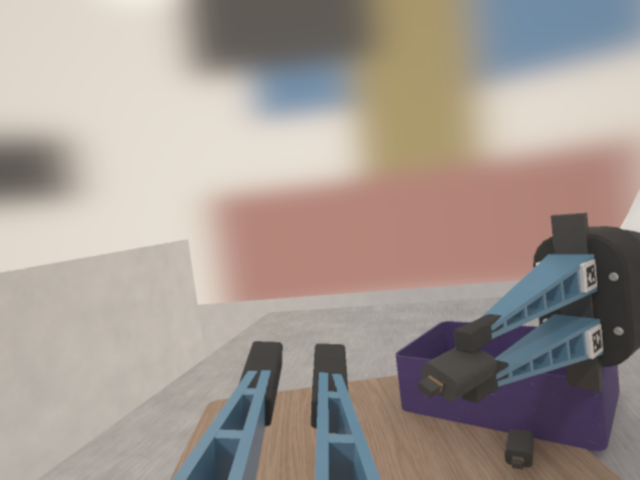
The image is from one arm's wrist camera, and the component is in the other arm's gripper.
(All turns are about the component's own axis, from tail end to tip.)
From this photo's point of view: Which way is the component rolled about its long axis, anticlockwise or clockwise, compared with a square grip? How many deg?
21° clockwise

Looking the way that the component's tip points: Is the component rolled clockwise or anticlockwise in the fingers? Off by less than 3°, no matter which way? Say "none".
Anticlockwise

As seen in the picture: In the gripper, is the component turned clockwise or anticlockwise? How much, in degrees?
21° clockwise

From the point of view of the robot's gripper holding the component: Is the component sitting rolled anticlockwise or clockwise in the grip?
Anticlockwise
